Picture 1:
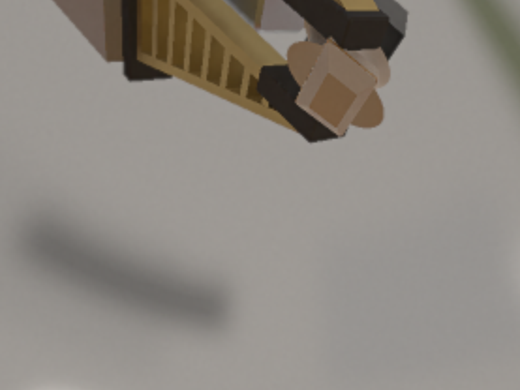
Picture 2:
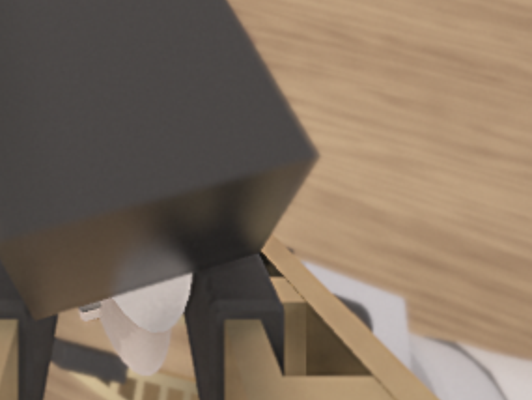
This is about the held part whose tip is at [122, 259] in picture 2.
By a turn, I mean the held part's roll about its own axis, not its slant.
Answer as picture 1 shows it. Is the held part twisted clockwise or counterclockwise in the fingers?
clockwise
